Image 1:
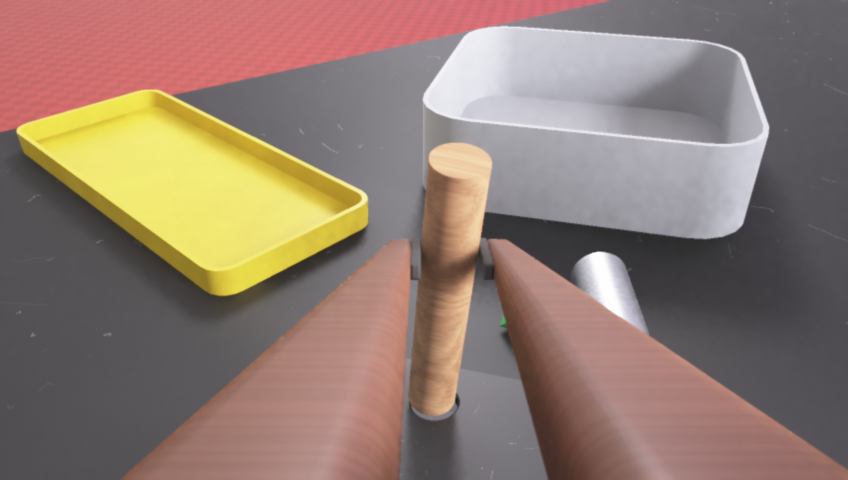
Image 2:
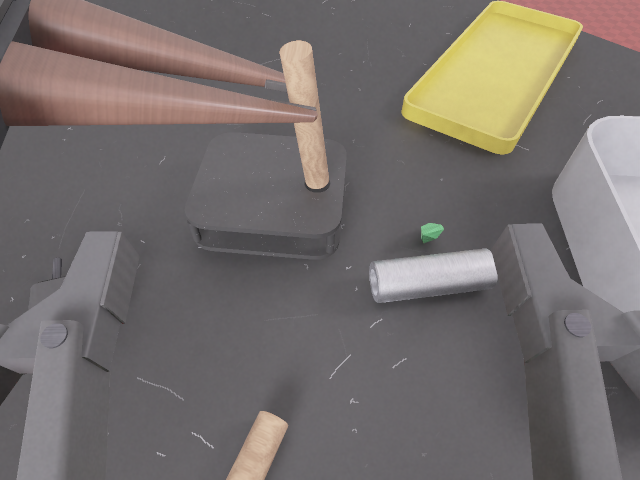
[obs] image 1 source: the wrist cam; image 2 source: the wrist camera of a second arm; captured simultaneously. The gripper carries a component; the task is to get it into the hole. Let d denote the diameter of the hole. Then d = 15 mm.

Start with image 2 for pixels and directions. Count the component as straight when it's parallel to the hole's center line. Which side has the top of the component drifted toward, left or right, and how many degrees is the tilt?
Left, 7°
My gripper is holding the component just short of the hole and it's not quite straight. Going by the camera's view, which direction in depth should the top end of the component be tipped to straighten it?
Away from the camera
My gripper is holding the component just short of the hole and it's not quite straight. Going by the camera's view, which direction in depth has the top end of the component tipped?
Toward the camera
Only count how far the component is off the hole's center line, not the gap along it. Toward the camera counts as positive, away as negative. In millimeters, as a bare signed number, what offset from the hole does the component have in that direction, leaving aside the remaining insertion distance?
-0.9
